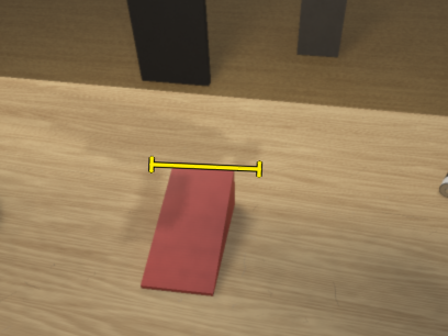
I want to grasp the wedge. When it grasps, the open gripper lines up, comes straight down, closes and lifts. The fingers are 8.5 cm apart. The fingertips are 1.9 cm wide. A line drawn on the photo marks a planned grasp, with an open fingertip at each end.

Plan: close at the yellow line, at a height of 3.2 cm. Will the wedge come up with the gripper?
Yes.
